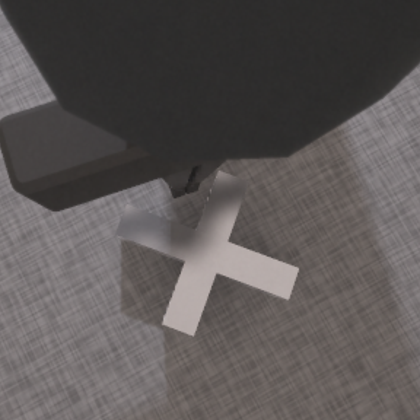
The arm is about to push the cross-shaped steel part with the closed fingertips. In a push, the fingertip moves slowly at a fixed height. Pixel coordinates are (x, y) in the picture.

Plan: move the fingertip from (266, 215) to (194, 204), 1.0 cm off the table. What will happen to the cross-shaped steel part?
It slides, and turns counterclockwise by about 35° (seen from above).

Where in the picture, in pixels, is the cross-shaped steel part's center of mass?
(204, 252)

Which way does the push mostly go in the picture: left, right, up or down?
left
